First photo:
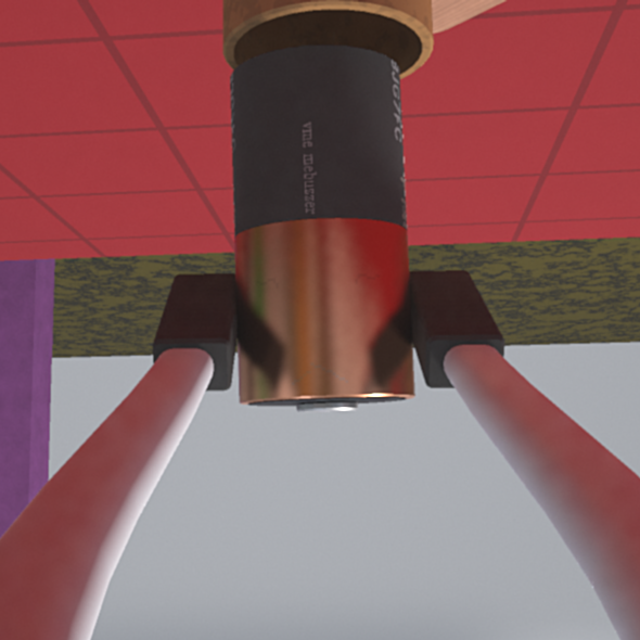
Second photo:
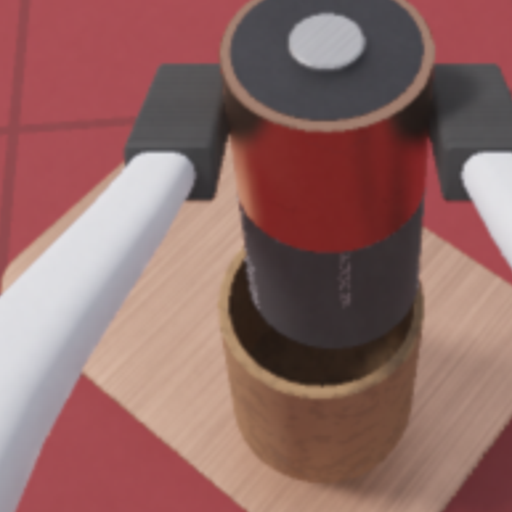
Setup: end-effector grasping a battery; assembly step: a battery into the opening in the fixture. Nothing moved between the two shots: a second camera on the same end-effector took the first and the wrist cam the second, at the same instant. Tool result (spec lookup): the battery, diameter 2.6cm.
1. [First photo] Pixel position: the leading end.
[314, 75]
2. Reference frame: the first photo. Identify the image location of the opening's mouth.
[327, 54]
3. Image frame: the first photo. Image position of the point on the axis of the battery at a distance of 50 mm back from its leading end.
[327, 402]
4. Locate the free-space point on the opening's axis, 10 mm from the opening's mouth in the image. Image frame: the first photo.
[328, 117]
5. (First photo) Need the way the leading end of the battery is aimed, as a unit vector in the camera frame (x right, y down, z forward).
[-0.03, -0.99, 0.11]
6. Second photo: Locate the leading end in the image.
[334, 274]
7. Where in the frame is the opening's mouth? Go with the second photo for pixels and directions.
[321, 299]
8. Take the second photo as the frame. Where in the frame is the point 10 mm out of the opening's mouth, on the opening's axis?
[321, 267]
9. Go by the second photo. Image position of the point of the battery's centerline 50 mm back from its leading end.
[326, 46]
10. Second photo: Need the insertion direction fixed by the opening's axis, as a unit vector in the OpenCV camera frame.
[0.00, 0.62, 0.79]
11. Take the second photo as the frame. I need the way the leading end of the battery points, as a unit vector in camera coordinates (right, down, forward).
[0.02, 0.66, 0.75]
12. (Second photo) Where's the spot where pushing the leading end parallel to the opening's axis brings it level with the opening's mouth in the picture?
[334, 280]
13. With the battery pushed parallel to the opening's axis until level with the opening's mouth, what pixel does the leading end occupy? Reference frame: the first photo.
[314, 63]
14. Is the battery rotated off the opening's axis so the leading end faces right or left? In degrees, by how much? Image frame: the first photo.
Left, 1°
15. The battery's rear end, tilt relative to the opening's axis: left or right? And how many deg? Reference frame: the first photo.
Right, 1°
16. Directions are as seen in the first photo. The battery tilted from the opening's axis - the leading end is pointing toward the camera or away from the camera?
Toward
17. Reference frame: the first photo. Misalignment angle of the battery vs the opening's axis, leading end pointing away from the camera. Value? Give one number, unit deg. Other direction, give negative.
-4
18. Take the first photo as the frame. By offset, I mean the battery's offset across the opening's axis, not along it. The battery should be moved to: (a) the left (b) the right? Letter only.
b
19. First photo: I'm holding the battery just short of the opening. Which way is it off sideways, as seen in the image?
Left.
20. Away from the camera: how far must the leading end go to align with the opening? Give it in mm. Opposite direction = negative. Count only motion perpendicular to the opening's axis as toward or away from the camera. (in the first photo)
-3
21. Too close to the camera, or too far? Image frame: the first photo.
Too far.
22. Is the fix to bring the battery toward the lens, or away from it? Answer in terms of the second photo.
Toward the lens, 3 mm.
